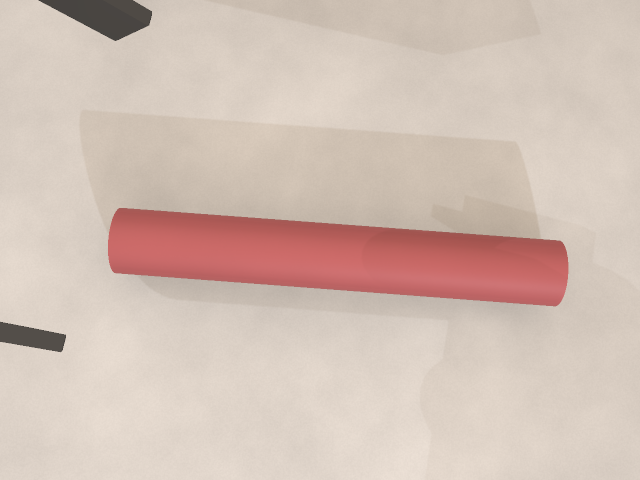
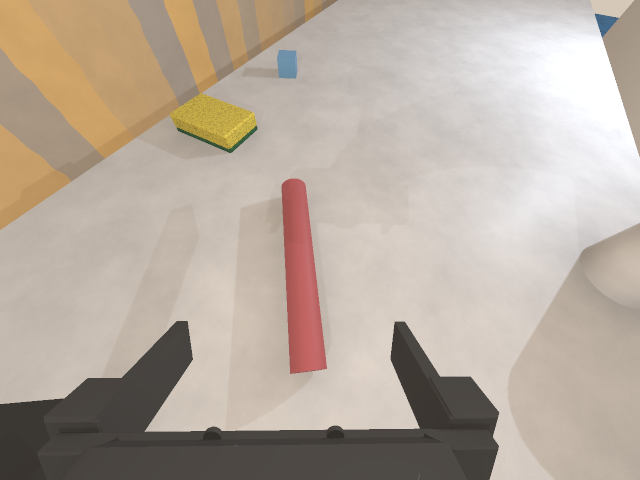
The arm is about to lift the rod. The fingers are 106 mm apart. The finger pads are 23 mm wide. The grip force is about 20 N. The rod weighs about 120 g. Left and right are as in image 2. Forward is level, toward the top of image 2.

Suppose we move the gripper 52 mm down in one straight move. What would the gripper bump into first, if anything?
Nothing

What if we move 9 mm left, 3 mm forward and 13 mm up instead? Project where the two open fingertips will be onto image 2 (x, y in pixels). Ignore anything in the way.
(161, 328) and (380, 329)

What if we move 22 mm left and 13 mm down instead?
(161, 342) and (347, 342)
